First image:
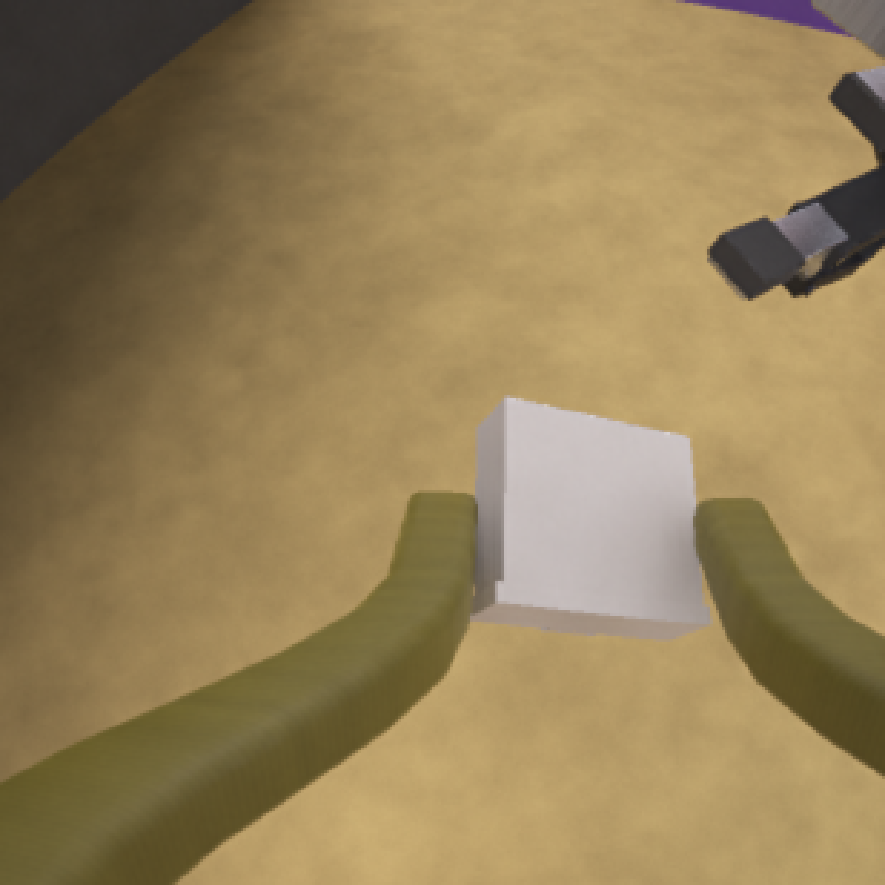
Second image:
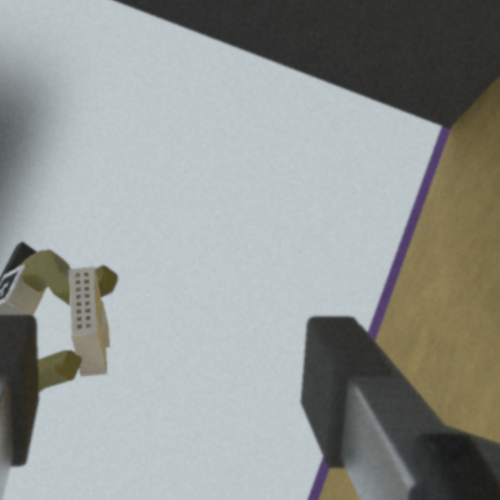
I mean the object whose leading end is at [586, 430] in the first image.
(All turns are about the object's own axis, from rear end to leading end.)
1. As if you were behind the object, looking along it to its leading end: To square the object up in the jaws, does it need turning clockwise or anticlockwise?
anticlockwise

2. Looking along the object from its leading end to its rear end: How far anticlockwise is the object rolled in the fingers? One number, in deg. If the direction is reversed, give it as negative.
+24

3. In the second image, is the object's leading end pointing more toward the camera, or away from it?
toward
